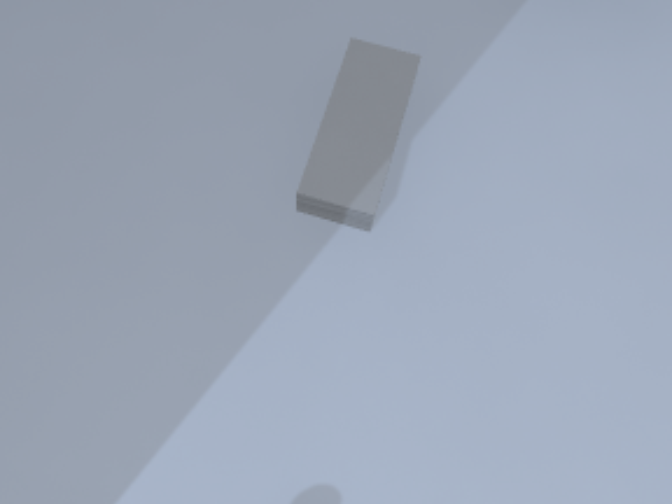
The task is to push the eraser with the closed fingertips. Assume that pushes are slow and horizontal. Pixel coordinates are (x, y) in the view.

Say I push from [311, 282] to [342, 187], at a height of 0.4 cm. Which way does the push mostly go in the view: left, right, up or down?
up

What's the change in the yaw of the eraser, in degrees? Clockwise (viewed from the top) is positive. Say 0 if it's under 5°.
0
